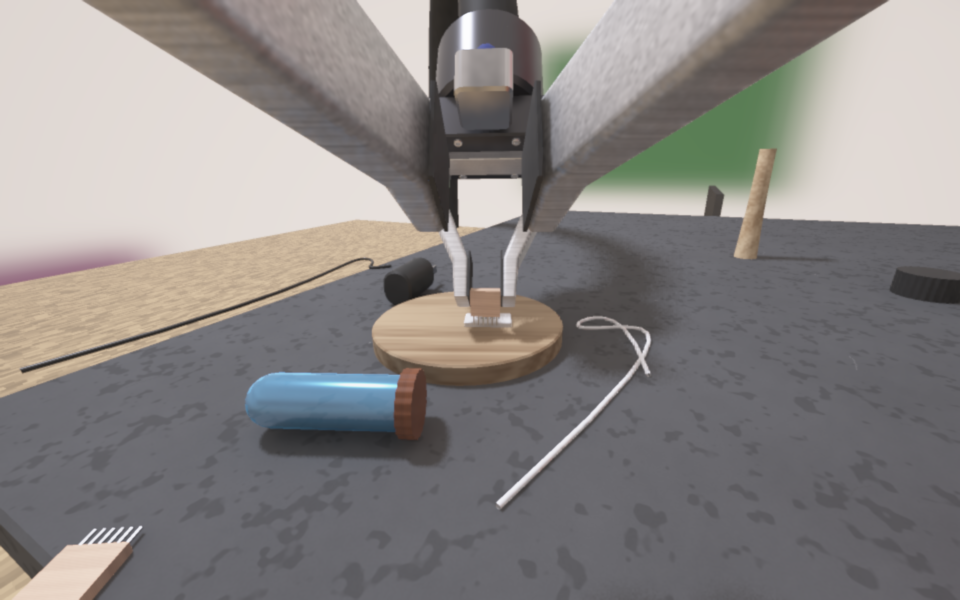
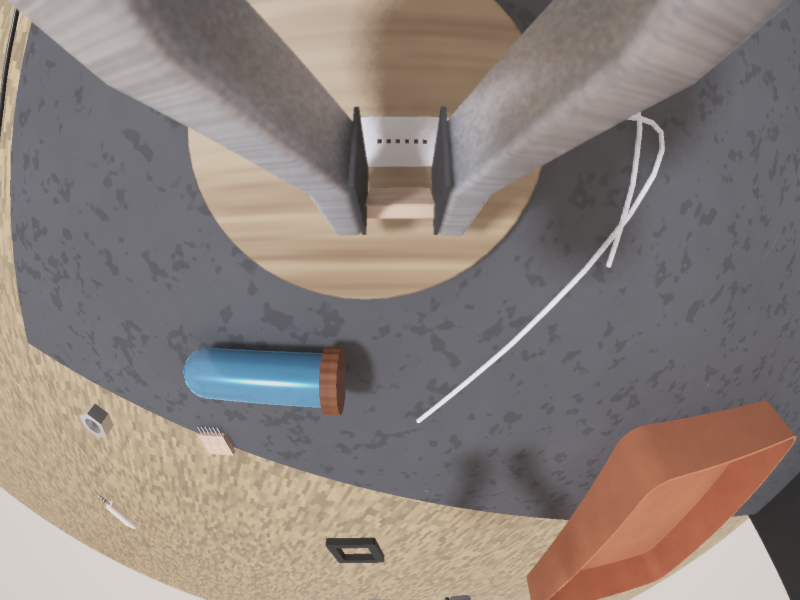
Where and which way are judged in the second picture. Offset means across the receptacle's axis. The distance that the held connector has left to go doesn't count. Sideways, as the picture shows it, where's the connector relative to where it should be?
Too far left
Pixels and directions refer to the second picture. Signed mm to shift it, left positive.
-1.0 mm
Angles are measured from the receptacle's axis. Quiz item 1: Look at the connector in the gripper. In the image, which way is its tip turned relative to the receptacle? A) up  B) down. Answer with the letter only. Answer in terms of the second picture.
A
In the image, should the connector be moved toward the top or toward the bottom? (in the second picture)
Top
